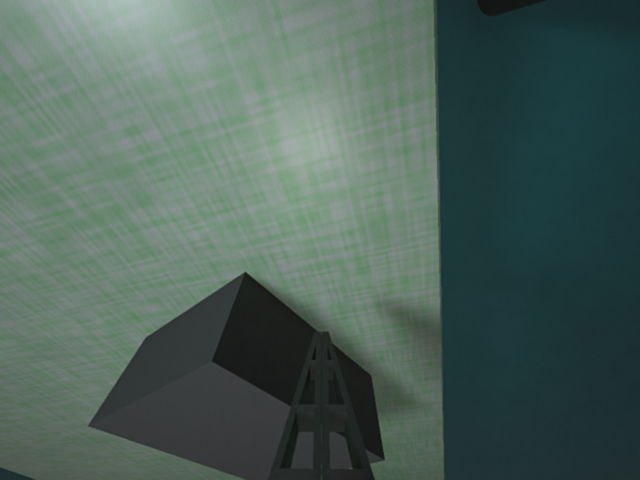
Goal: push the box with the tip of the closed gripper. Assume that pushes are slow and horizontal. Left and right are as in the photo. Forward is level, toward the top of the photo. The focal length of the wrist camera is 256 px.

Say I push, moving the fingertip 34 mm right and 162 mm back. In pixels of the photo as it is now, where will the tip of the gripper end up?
(359, 448)

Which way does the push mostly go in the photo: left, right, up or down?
down

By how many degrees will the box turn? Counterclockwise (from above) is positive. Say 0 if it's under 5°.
-14

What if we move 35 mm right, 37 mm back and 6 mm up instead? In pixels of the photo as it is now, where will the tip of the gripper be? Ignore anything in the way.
(379, 384)

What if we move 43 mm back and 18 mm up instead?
(321, 409)

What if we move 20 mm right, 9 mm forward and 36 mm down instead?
(352, 277)

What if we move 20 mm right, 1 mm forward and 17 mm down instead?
(355, 310)
